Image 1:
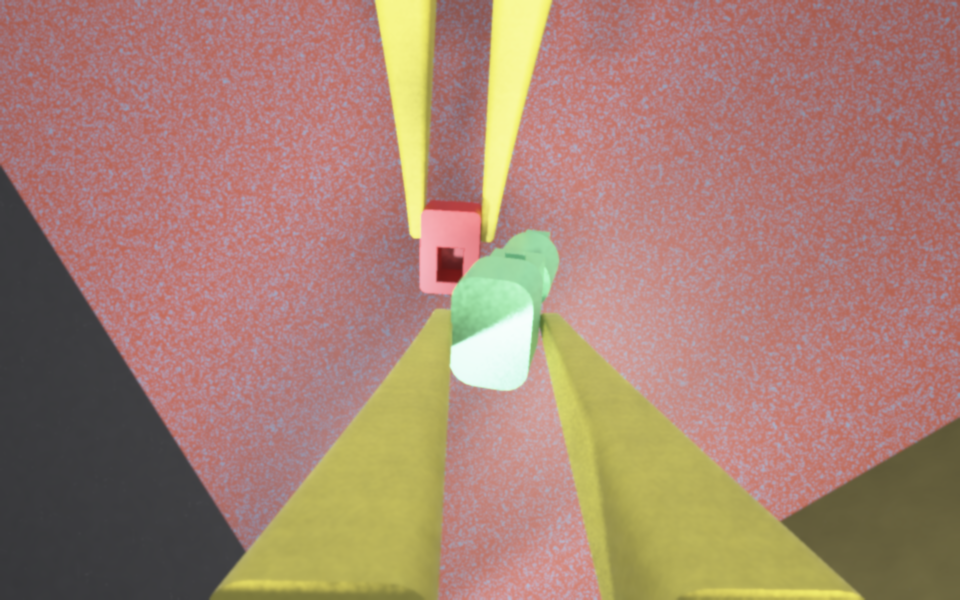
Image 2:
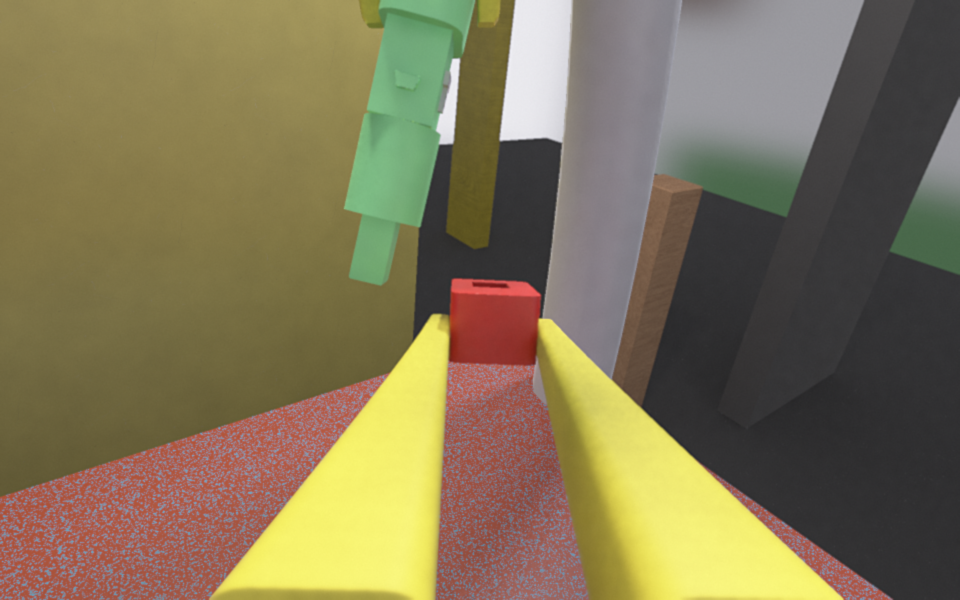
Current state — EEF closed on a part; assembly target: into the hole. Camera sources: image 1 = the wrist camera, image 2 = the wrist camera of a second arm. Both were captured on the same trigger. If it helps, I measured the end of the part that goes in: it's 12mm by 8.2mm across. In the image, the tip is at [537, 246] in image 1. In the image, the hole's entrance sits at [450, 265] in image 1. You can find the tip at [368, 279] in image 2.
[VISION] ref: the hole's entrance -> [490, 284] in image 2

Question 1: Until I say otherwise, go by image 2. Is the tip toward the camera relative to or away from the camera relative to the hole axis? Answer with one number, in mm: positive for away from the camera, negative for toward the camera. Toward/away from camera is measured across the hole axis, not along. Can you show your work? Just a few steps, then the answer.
Image 2: tip at [368, 279], hole at [490, 284]
Image 1: tip at [537, 246], hole at [450, 265]
Let g be the gap along the axis, d the offset away from image 2's camera, and s the offset to the right in image 2
s ≈ -31.6 mm
In image 2 it looks -0.3 mm out along the axis: 0.99 g + 0.11 d + 0.01 s = -0.3
In image 1 it looks -15.8 mm out along the axis: 0.33 g + 0.9 d + 0.28 s = -15.8
Solving: g = 0.9 mm, d = -8.1 mm
=> -8.1
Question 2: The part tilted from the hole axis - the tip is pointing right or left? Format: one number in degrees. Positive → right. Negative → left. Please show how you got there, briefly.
Tip at [368, 279]
50 mm back along its center line: [413, 79]
If it were straight, that would be at [373, 72]
The difference has a component of 39.5 px right
At about 4.2 px/mm, that's 39.5 / 4.2 = 9.4 mm
Its tail end leans asin(9.4 / 50) = 11° that way, so its tip points left
=> -11
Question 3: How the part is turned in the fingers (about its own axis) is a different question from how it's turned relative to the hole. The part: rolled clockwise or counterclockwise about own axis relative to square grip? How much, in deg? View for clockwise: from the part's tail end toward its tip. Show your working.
Across its tip, its midline runs from [353, 276] to [384, 283]
Square in the fingers, that would run from [353, 276] to [384, 283]
So it's rolled about 0°
=> 0°
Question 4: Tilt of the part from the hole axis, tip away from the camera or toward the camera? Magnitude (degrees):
0°
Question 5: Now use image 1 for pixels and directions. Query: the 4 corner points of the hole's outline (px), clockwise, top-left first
[437, 247], [463, 248], [462, 283], [436, 281]
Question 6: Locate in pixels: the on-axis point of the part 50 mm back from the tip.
[511, 295]
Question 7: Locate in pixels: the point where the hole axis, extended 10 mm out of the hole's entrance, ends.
[447, 274]
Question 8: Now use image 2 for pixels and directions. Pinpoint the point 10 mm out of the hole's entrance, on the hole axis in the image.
[492, 247]
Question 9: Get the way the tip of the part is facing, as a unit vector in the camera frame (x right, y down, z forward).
[-0.24, 0.96, 0.11]
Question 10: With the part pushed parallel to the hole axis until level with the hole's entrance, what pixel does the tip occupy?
[368, 283]
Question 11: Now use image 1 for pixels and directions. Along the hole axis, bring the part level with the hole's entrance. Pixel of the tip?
[537, 245]
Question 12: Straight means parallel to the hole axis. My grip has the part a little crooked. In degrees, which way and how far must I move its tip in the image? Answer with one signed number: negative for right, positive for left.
11°
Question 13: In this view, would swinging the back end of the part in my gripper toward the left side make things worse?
Yes
